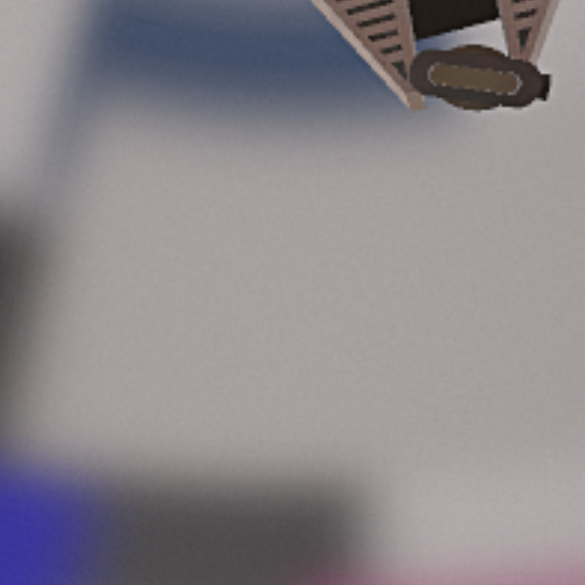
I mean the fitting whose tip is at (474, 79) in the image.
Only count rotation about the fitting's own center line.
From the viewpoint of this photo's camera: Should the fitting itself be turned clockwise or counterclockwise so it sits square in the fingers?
Counterclockwise
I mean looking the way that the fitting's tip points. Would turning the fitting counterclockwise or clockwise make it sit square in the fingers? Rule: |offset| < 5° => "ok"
Clockwise
